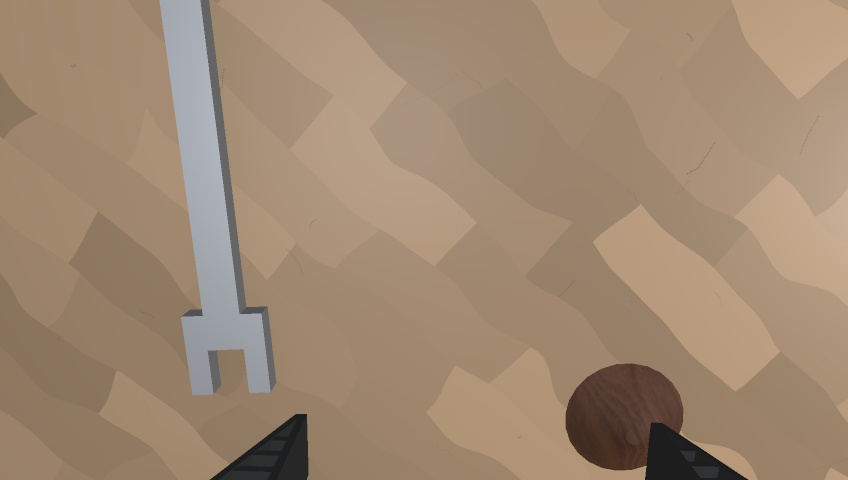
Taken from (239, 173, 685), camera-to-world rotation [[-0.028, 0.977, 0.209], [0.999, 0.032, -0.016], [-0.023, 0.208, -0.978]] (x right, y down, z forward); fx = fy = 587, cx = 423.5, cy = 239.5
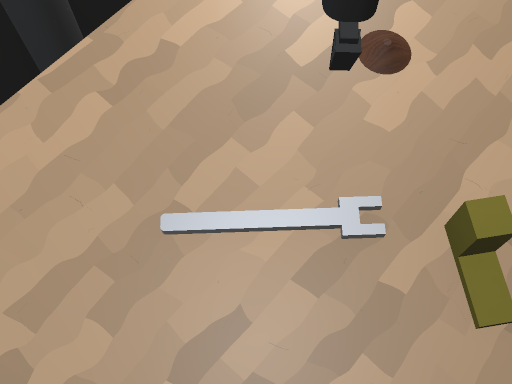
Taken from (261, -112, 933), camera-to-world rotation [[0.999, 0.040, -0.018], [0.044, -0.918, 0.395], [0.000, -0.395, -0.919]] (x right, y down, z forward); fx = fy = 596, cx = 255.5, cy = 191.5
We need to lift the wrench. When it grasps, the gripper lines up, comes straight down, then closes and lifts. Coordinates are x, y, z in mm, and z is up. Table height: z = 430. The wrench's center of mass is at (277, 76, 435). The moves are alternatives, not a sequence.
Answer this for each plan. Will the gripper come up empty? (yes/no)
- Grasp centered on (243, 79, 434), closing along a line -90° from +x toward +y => no
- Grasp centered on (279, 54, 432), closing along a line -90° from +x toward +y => no
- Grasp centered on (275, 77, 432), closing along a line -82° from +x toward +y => no
